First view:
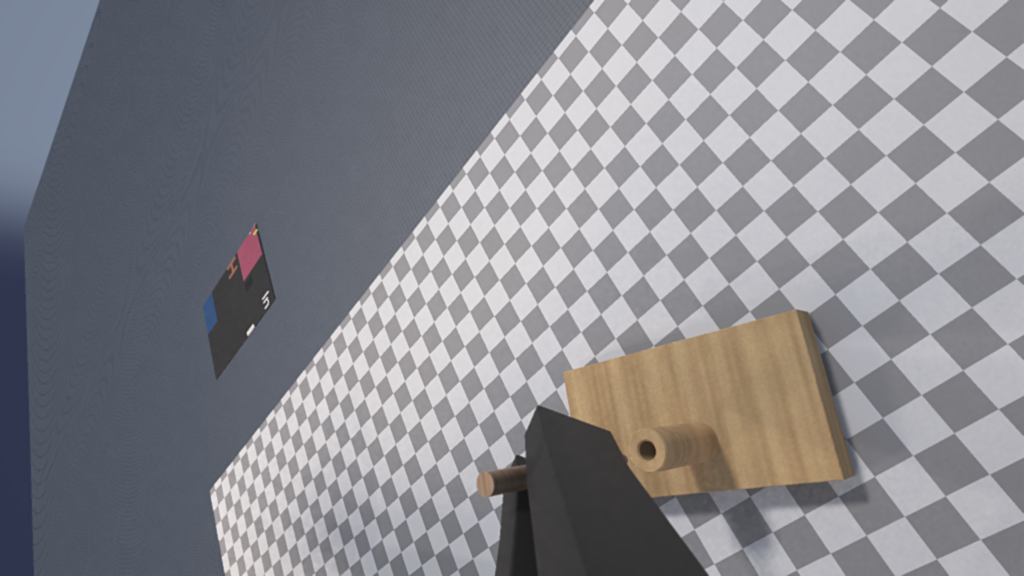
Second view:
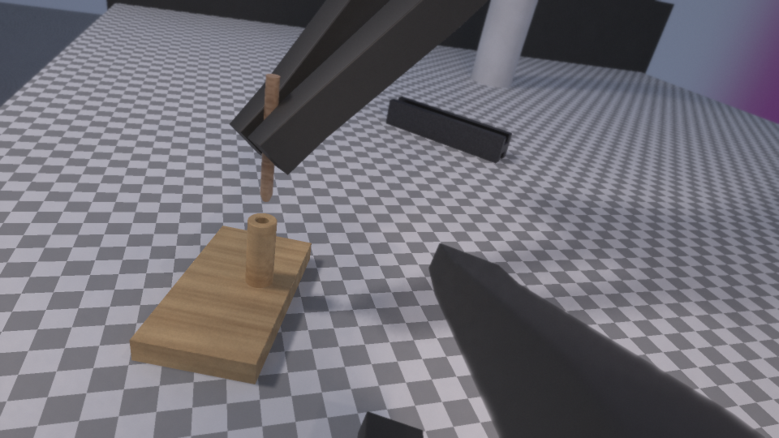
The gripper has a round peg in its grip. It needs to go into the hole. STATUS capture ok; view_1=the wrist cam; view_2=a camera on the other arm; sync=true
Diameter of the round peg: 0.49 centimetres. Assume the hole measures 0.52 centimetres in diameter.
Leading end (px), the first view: (623, 460)
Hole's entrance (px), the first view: (646, 450)
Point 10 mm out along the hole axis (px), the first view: (626, 454)
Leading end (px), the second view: (266, 200)
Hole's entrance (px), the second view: (262, 219)
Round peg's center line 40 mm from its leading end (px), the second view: (271, 102)
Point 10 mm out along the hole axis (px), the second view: (263, 198)
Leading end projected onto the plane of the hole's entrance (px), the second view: (264, 221)
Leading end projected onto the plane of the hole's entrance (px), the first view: (643, 456)

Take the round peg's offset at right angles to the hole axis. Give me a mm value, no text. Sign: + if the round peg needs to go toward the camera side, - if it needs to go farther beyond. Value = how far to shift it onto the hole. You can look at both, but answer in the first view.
1.2

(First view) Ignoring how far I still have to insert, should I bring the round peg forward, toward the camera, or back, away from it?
I should bring it forward.

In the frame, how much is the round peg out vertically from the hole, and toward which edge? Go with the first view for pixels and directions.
1.3 mm, toward the bottom edge

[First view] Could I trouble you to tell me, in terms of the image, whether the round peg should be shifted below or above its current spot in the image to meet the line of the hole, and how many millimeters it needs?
Above, 1.3 mm
